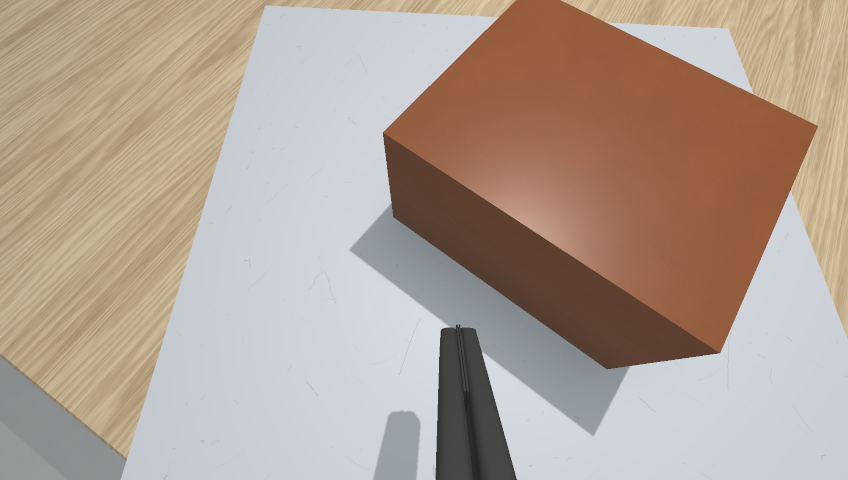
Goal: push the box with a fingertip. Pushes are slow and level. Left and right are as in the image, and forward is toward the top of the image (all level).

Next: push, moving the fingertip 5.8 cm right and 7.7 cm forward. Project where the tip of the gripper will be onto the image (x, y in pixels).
[584, 155]

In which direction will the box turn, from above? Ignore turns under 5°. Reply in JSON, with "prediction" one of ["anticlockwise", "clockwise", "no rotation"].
{"prediction": "no rotation"}

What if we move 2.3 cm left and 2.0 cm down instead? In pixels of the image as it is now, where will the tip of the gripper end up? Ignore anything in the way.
[393, 346]

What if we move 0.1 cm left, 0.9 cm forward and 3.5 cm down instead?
[444, 330]

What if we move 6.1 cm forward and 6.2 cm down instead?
[441, 244]

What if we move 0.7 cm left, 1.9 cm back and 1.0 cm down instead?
[435, 397]

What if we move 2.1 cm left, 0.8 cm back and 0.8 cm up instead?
[395, 362]

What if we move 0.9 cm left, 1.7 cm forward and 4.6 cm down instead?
[426, 315]

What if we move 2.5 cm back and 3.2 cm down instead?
[450, 415]

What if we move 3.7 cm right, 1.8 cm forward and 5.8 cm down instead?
[517, 318]
